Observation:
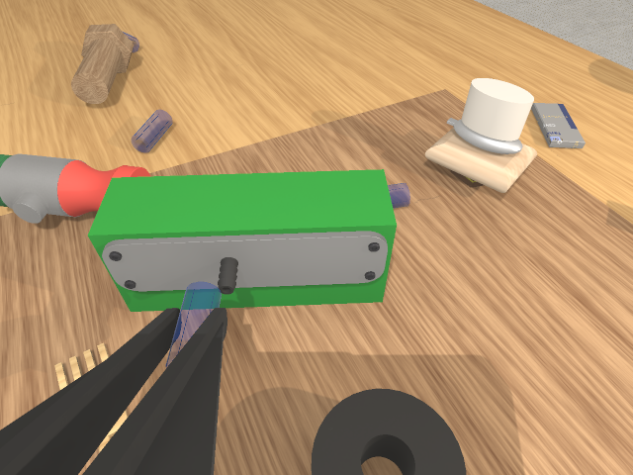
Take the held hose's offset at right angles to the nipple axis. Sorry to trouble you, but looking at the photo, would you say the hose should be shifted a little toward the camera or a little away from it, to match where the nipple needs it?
toward

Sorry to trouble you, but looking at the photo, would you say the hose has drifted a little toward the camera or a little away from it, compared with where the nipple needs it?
away

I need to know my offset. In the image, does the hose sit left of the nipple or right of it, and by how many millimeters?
Left of it, 8 mm

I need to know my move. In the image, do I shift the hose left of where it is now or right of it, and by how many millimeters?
Right of it, 8 mm

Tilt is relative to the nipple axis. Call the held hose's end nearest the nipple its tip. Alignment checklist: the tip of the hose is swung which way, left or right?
right

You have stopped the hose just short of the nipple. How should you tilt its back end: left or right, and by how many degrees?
Right, 3°

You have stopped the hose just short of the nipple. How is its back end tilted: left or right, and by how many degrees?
Left, 3°
